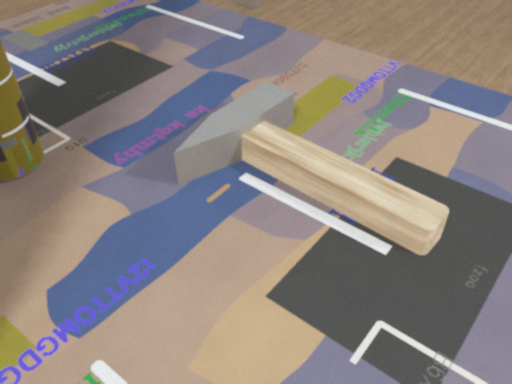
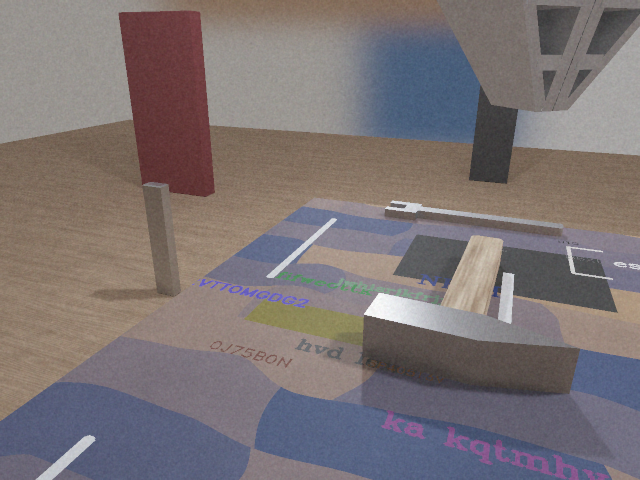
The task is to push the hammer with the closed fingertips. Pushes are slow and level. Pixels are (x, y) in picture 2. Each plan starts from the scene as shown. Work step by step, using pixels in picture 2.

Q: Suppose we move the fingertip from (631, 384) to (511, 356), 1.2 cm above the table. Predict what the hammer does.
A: Center of mass: (448, 335)
Looking along the push, its line passes 0.1 cm left of the center of mass.
The fingertip meets that side 74° from head-on, so it slides along it, and the force ends up left of the center of mass.
That turns it clockwise.
Answer: It slides, and turns clockwise by about 20° (seen from above).

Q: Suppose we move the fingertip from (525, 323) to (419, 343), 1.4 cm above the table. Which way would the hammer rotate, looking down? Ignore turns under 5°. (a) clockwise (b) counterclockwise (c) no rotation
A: Center of mass: (448, 335)
Looking along the push, its line passes 0.1 cm left of the center of mass.
That leaves almost no lever to turn it.
Answer: c
